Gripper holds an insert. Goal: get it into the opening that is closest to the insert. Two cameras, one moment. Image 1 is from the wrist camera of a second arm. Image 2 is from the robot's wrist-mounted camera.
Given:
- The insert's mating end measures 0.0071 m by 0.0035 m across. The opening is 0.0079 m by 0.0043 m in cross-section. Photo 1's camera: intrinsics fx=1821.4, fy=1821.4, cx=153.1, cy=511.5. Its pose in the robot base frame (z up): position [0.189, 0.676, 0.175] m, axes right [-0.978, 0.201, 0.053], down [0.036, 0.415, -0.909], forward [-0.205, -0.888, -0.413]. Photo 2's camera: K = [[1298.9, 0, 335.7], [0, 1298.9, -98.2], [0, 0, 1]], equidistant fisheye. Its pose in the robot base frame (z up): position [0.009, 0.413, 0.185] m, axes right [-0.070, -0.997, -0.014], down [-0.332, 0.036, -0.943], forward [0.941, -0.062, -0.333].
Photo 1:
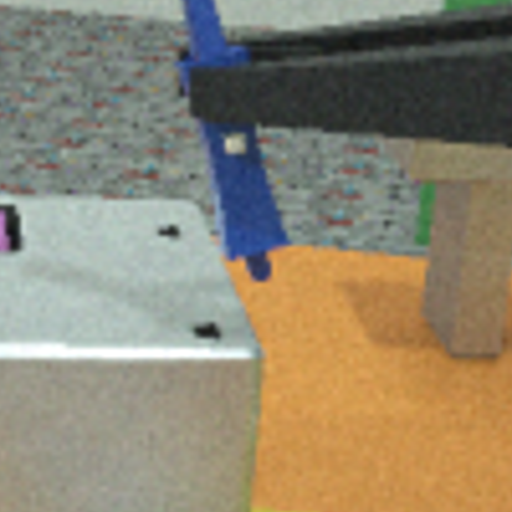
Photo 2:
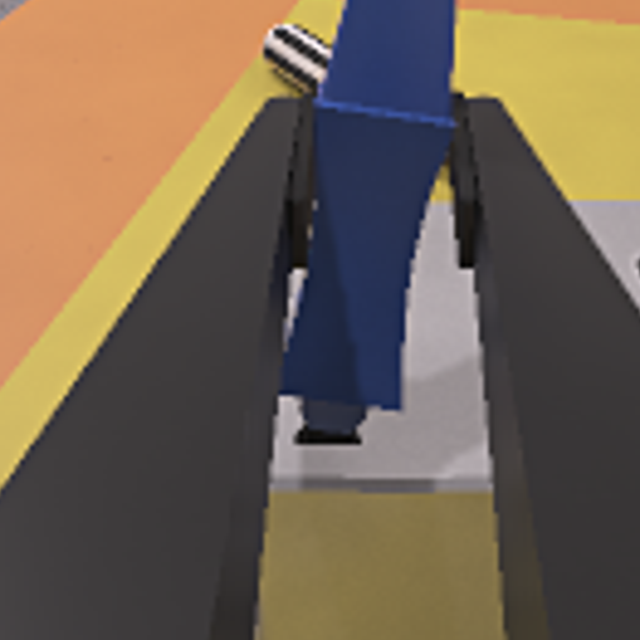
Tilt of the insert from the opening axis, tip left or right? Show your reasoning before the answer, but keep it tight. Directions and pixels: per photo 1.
Tip at (261,280)
30 mm back along its center line: (218,92)
If it were straight, that would be at (276,90)
The difference has a component of 57.9 px left
At about 6.53 px/mm, that's 57.9 / 6.53 = 8.9 mm
Its back end leans asin(8.9 / 30) = 17° that way, so its tip points right
Answer: right

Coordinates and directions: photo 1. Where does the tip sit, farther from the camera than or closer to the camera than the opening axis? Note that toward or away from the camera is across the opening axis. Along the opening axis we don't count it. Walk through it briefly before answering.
Photo 1: tip at (261,280), opening at (206,331)
Photo 2: tip at (329,426), opening at (327,432)
Let g be the gap along the axis, d the offset away from photo 1's camera, and s the offset to the right in photo 1
s ≈ 8.1 mm
In photo 1 it looks 8.7 mm out along the axis: 0.95 g + 0.32 d = 8.7
In photo 2 it looks 0.2 mm across the axis (right is positive): 0.98 d - 0.21 s = 0.2
Solving: g = 8.5 mm, d = 1.9 mm
Answer: farther

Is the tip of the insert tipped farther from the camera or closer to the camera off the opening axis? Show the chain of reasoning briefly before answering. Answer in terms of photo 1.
If it were straight, the insert would be seen about 73° from end-on
It's seen about 80° from end-on
Its back end leans 80 - 73 = 7° farther from the camera, so its tip points closer to the camera
Answer: closer

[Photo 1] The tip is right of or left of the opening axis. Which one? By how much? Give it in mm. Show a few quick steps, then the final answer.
Tip at (261,280), opening at (206,331)
Gap along the axis ≈ 8.5 mm
Pushed straight in, it lands at (256,330)
Its miss has a component of 50.4 px right
Scale that way ≈ 6.24 px/mm
Offset = 50.4 / 6.24 = 8.1 mm
Answer: 8.1 mm right
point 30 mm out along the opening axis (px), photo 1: (219,145)
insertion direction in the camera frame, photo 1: [-0.05, 0.91, 0.41]
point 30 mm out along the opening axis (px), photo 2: (322,216)
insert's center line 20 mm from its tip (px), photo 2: (359,252)
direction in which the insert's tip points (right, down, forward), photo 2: [-0.15, 0.99, 0.06]
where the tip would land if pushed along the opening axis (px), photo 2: (331,482)

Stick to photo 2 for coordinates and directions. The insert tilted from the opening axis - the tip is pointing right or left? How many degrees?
10° left

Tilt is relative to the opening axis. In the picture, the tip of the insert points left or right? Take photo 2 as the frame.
left
